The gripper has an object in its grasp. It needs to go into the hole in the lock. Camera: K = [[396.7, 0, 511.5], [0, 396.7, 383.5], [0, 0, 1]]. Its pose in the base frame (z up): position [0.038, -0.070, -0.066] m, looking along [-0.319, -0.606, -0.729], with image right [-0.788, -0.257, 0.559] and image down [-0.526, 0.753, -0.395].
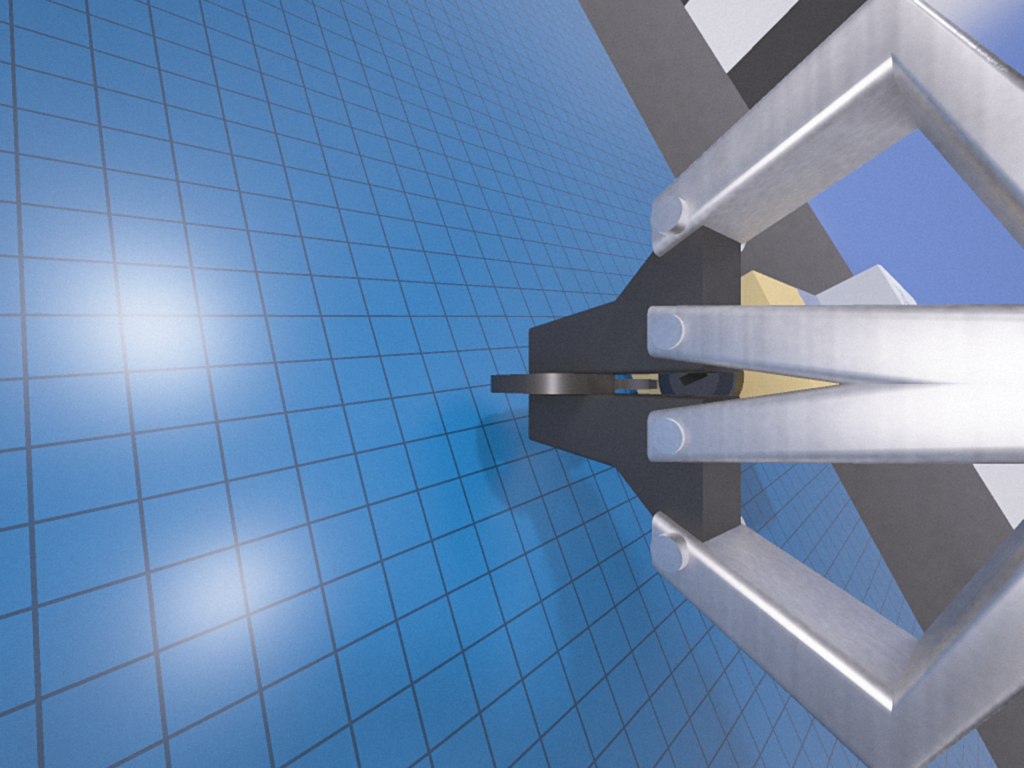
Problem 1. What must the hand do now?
Roll the object 23° counterclockwise, as seen from its back end. Move the object 1.9 mm toward the top of the picture and 4.2 mm to the near side. Then push it straight in.
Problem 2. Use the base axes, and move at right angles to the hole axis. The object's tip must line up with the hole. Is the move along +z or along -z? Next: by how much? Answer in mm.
4.6 mm +z
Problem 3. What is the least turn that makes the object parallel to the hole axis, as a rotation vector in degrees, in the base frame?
[0, 0, 0]
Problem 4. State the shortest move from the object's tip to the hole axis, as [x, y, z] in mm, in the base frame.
[0.0, 0.0, 4.6]
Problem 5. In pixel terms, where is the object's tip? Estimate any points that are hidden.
(653, 384)
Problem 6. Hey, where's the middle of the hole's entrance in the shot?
(693, 377)
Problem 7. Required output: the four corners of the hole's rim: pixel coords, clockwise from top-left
(679, 378), (703, 366), (708, 375), (682, 387)
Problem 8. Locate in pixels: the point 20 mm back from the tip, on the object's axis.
(599, 384)
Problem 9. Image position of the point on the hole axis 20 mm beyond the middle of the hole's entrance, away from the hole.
(646, 375)
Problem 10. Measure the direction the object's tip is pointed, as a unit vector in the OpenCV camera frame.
[0.79, 0.00, 0.61]
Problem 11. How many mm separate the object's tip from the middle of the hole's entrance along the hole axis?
10.6 mm
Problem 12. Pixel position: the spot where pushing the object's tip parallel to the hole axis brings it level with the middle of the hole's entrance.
(677, 384)
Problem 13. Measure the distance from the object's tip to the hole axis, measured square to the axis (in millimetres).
4.6
